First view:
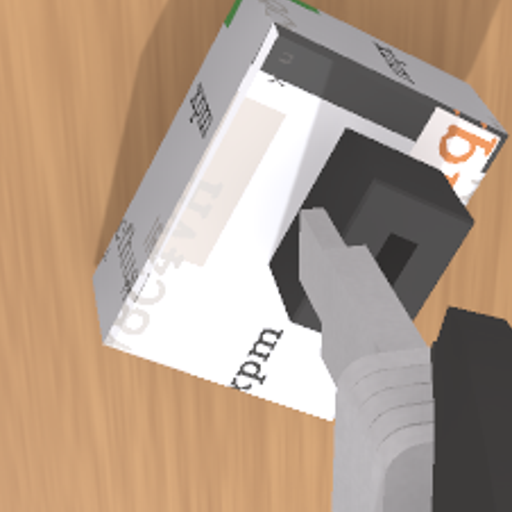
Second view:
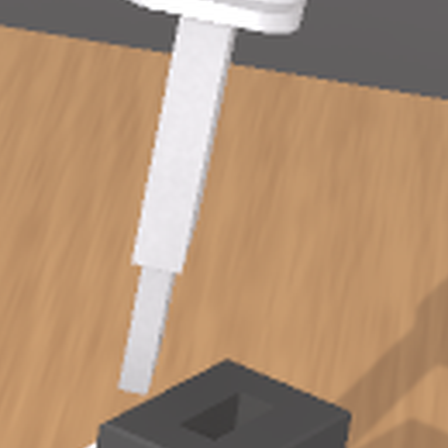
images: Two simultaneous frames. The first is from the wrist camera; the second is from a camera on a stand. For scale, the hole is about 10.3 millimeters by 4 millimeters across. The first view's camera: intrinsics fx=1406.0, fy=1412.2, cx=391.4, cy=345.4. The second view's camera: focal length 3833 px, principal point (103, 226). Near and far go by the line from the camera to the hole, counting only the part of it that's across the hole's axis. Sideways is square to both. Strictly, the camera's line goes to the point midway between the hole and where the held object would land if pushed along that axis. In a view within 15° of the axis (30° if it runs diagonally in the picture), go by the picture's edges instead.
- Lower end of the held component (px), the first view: (310, 242)
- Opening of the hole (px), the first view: (383, 273)
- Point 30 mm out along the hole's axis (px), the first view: (455, 416)
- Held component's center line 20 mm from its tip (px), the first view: (358, 330)
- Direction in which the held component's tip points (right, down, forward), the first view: [-0.30, -0.52, 0.80]
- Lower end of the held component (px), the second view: (138, 372)
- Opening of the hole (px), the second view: (227, 415)
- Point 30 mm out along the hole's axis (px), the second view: (274, 117)
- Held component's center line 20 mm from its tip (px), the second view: (177, 180)
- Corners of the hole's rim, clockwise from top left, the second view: (178, 424), (240, 391), (276, 406), (214, 440)
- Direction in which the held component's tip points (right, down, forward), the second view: [-0.17, 0.90, 0.40]
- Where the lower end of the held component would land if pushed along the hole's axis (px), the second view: (138, 374)
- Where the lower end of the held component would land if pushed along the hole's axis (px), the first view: (309, 241)
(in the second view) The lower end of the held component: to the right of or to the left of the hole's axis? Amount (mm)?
8.8 mm left
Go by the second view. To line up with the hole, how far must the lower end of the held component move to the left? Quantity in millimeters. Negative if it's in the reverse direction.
-8.8
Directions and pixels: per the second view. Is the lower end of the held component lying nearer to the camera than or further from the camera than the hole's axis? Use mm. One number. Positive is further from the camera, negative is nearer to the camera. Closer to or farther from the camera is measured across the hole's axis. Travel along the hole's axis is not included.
5.7
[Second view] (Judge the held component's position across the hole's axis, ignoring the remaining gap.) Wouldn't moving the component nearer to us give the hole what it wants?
Yes
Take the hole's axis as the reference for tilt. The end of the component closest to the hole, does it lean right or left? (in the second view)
It leans left.
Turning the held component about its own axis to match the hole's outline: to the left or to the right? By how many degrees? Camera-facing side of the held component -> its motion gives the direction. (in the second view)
28° left
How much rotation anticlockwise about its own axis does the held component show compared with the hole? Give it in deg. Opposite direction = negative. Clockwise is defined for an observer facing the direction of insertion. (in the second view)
28
